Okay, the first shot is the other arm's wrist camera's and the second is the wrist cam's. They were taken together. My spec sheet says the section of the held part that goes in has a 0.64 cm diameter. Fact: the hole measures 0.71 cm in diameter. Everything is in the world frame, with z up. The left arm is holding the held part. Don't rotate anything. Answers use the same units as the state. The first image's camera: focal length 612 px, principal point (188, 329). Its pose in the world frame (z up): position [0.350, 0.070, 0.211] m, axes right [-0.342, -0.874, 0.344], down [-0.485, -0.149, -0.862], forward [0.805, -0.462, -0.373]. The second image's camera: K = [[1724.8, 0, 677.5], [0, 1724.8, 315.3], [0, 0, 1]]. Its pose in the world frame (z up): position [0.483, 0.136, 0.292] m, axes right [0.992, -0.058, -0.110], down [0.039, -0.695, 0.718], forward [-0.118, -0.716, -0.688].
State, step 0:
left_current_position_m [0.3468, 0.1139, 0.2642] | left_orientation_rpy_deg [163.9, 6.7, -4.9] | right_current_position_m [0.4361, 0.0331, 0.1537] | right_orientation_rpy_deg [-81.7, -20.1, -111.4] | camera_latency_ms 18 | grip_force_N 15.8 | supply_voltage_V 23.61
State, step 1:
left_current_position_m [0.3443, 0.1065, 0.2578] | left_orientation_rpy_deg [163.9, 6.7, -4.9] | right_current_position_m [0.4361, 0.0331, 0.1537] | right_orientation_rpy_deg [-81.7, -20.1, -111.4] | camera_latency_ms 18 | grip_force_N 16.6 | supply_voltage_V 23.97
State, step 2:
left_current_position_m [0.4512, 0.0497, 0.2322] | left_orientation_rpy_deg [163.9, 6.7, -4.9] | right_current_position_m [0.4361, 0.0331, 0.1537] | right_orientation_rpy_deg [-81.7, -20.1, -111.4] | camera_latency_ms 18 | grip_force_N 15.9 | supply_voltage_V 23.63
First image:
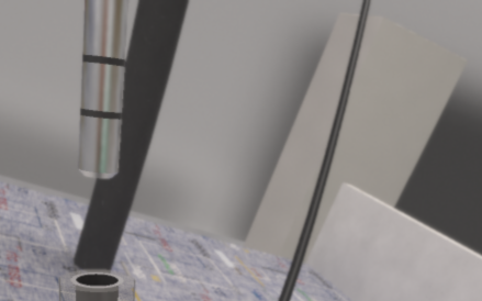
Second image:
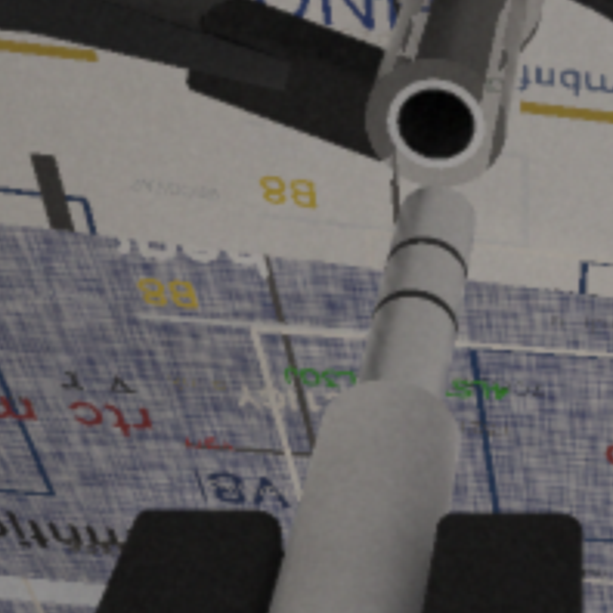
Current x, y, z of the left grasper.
[0.4512, 0.0497, 0.2322]
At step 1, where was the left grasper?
[0.3443, 0.1065, 0.2578]
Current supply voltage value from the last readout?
23.63 V
